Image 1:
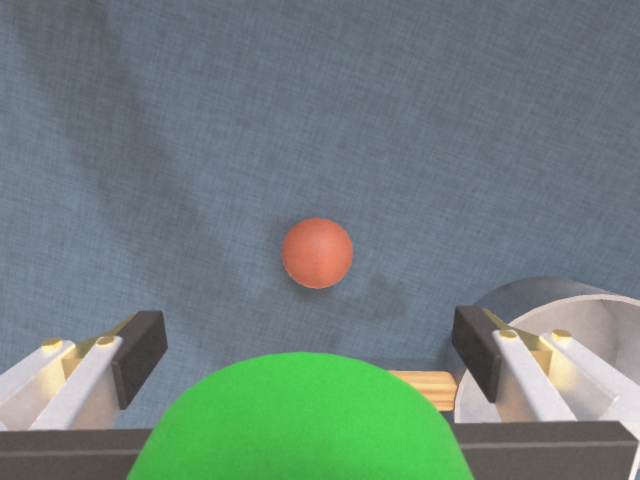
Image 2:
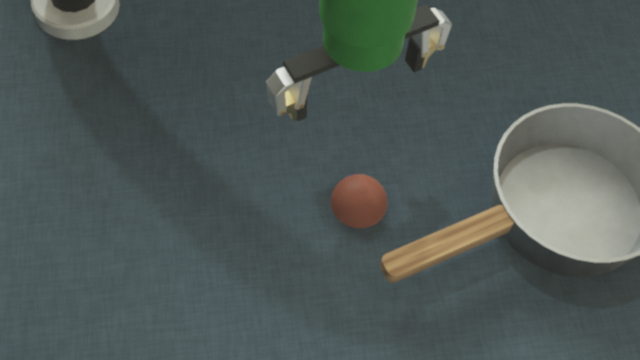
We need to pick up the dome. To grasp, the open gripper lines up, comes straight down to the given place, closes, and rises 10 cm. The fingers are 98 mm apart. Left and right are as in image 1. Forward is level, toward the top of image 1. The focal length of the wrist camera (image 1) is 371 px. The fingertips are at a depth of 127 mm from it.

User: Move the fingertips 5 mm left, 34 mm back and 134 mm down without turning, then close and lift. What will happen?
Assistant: It slips out of the fingers as they lift.

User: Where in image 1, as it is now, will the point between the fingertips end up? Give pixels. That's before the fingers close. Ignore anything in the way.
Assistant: [306, 275]

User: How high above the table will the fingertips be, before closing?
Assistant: 21 mm
